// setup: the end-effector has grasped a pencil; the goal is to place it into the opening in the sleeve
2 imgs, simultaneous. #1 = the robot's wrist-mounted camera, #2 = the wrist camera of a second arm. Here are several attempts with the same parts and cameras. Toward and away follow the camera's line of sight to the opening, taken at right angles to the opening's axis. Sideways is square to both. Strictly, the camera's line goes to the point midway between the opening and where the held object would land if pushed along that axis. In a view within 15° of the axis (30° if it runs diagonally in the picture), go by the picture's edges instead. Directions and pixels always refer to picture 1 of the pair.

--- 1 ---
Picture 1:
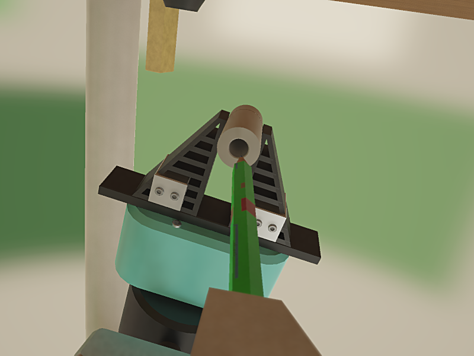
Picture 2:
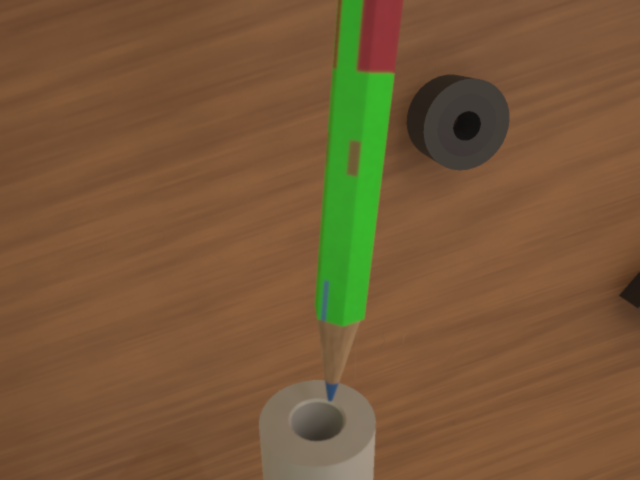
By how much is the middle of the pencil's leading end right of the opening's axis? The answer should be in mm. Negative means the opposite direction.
1.8
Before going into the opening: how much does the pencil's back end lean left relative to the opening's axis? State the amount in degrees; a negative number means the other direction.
-5
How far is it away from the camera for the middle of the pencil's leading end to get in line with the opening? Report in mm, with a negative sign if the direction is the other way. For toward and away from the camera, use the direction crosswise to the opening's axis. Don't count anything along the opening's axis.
-1.3

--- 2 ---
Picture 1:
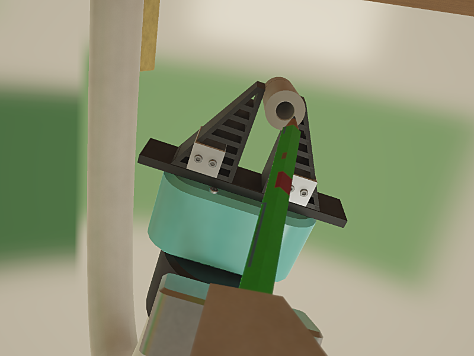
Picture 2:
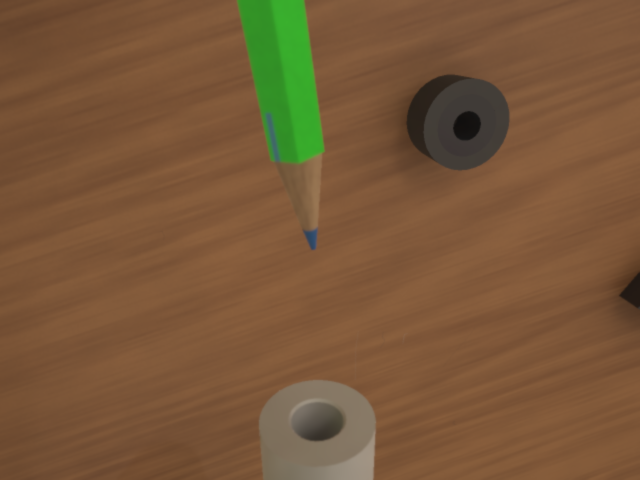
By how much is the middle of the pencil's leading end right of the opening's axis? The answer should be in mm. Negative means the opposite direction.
1.0
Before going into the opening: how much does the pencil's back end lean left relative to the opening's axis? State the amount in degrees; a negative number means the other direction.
10
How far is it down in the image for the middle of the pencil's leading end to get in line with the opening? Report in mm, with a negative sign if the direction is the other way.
3.3
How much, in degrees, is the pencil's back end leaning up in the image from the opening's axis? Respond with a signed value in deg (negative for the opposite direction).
-10

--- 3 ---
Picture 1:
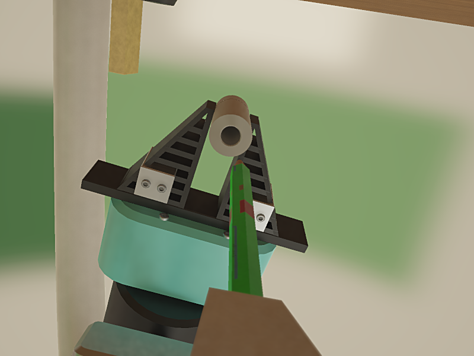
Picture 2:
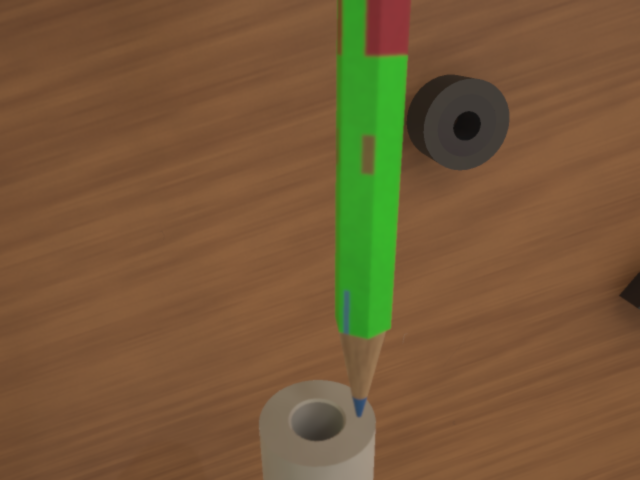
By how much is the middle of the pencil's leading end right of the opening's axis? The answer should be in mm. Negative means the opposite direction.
3.5
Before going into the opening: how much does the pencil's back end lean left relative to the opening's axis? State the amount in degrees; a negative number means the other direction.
0
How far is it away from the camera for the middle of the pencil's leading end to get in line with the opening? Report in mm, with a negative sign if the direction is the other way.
-7.6
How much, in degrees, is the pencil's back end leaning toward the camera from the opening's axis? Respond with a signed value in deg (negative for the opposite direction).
0

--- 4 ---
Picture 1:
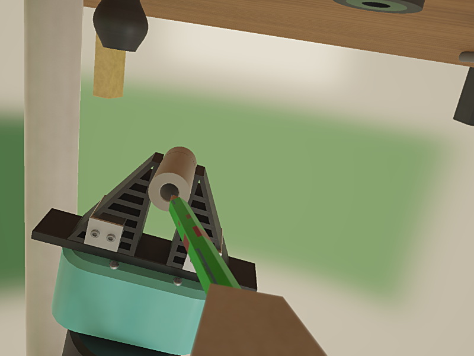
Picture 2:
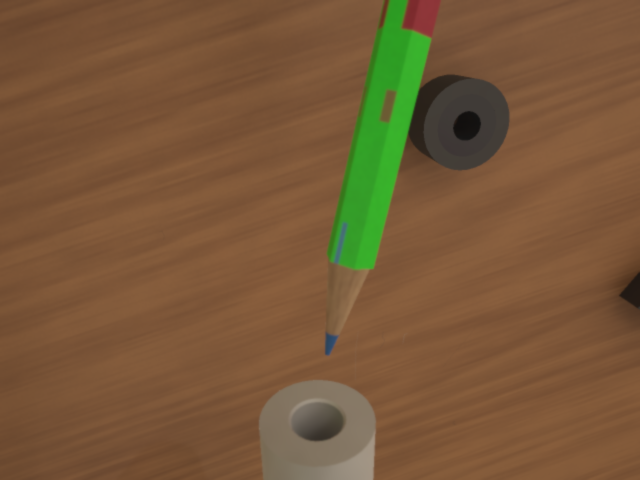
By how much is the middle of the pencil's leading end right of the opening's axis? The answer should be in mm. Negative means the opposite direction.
1.5
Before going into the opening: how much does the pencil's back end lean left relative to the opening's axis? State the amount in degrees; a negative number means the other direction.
-12
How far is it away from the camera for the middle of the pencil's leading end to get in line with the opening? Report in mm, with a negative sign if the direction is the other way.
3.1
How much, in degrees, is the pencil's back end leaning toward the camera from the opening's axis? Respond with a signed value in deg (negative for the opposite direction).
10

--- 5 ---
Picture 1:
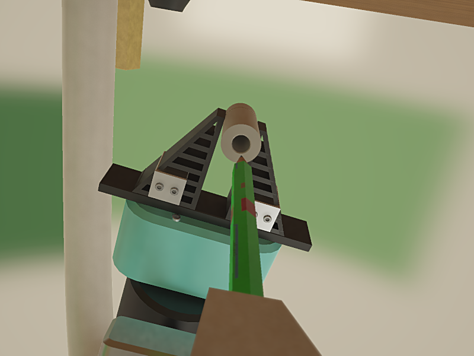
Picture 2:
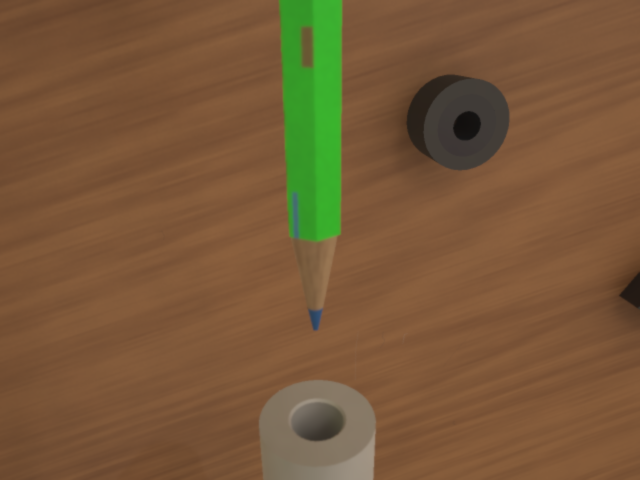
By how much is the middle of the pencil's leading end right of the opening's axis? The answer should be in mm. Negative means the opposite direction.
0.0
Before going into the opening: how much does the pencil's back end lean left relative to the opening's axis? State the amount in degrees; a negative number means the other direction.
0
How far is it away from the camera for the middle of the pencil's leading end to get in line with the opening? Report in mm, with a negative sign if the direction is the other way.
0.0
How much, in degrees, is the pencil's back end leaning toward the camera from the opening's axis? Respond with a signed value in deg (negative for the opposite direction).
0
